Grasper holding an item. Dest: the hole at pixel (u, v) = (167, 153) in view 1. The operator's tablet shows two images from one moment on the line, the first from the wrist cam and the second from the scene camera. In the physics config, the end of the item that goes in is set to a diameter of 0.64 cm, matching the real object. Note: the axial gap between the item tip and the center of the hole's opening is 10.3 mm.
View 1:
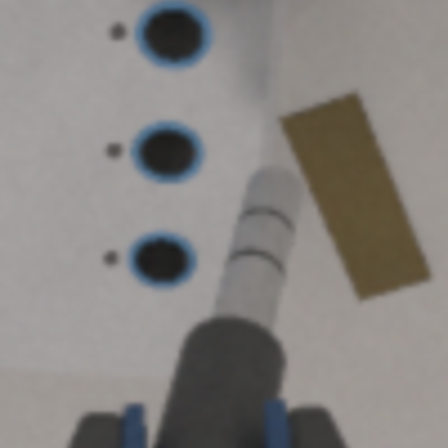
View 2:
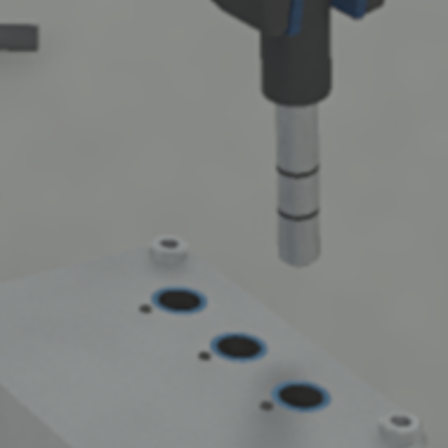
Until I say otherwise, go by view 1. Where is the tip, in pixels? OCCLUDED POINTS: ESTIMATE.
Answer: (276, 185)
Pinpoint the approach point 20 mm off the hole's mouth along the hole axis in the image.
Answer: (160, 252)
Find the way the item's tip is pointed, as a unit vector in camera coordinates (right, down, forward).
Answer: [0.14, -0.60, 0.79]
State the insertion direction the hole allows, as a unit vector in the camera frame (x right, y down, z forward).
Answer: [-0.01, -0.59, 0.81]
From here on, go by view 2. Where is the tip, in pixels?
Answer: (299, 258)
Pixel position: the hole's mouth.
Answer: (238, 347)
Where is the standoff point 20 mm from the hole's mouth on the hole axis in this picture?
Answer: (250, 228)
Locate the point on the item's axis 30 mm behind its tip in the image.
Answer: (296, 88)
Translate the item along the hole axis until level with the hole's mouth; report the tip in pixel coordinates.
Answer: (292, 318)
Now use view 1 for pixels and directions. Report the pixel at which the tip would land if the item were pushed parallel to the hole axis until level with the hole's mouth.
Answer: (275, 136)
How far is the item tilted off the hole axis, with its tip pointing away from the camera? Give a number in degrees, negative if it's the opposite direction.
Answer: -1.3
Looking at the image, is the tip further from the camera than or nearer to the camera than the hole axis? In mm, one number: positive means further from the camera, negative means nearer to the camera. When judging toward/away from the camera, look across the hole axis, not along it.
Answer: -2.6
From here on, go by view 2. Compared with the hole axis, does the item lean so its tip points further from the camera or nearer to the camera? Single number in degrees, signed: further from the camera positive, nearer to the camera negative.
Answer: 6.7
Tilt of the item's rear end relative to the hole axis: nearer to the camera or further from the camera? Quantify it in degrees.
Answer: nearer, 6.7°
